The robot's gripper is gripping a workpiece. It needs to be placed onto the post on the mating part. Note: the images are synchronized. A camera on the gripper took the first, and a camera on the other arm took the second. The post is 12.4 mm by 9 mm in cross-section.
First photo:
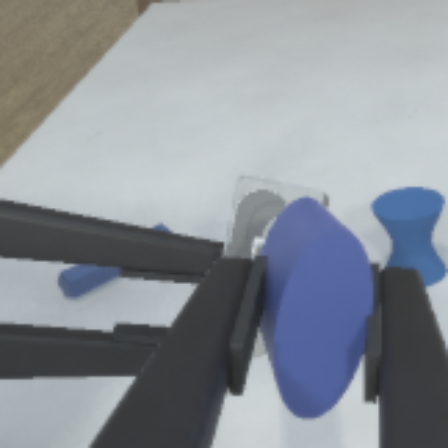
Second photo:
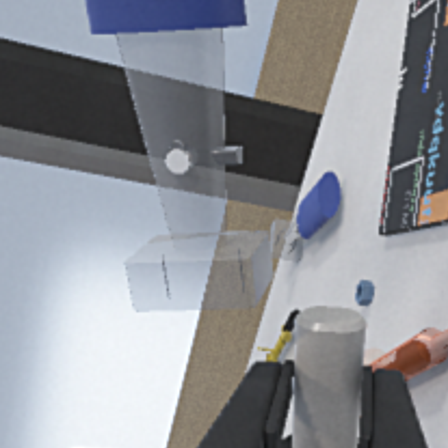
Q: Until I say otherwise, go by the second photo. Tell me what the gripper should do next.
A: Tilt the workpiece's tail end 7° right and 5° closer to the camera, pivoting on its leading end. Turn it 3° counterclockwise, as seen from its tail end. Shift the workpiece 21.5 mm right and 3.7 mm closer to the camera. Then slide it straight on.
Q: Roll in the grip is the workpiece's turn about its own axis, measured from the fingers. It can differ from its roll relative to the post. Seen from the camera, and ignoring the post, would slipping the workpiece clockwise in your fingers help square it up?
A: No
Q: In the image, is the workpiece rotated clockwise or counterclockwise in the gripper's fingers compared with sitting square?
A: clockwise
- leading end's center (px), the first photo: [271, 233]
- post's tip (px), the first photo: [251, 332]
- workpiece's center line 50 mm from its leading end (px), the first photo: [298, 281]
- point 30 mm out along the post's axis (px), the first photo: [246, 392]
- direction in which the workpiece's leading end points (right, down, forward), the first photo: [-0.17, -0.11, 0.98]
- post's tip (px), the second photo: [331, 315]
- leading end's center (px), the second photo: [206, 293]
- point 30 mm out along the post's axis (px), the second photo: [340, 145]
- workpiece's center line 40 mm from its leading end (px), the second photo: [172, 51]
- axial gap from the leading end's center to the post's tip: 2.0 mm
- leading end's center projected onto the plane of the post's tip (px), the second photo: [207, 303]
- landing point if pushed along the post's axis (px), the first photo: [271, 230]
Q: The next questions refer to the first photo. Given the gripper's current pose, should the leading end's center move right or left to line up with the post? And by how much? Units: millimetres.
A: left, 2.4 mm
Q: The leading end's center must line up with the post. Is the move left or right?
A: left
